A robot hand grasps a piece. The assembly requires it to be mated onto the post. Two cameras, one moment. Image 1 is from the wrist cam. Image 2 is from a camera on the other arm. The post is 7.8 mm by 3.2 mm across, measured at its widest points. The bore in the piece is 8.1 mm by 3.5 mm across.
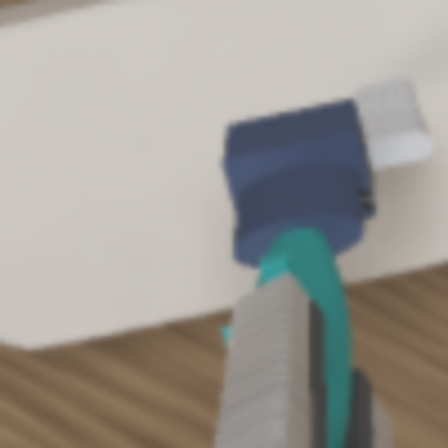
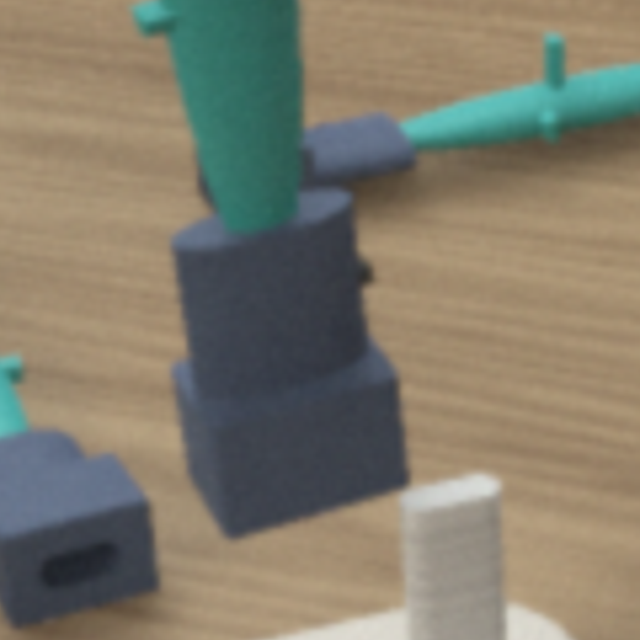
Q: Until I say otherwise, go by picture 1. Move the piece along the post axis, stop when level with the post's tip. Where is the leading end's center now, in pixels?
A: (299, 145)
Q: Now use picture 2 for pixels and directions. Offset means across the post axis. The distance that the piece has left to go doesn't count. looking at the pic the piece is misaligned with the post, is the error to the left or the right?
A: to the left
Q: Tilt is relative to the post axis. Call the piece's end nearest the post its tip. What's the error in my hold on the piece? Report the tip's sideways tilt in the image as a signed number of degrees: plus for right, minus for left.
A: 2.4°
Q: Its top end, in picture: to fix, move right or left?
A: right
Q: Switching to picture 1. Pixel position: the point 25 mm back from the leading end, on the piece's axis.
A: (298, 253)
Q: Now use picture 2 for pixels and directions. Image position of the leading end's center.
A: (298, 482)
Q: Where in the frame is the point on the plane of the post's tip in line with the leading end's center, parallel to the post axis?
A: (300, 504)
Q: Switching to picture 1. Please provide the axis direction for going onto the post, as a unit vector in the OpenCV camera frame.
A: [-0.05, -0.36, 0.93]
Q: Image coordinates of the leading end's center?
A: (299, 151)
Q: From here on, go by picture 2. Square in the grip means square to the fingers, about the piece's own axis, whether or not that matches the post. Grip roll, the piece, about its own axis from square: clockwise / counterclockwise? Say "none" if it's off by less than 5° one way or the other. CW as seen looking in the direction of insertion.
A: Clockwise
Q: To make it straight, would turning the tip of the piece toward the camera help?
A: Yes
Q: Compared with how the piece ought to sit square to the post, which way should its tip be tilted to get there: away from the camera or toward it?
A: Toward it
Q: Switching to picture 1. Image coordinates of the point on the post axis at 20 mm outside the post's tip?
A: (416, 214)
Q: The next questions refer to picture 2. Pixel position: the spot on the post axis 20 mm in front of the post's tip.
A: (434, 251)
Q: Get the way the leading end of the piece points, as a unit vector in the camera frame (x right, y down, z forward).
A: [0.14, 0.84, 0.53]
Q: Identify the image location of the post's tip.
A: (449, 492)
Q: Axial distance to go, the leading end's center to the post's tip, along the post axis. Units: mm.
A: 1.9 mm
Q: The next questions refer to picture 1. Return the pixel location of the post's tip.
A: (398, 150)
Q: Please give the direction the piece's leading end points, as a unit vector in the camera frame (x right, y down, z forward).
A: [0.00, -0.44, 0.90]
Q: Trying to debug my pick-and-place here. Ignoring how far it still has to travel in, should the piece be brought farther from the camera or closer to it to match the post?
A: Farther
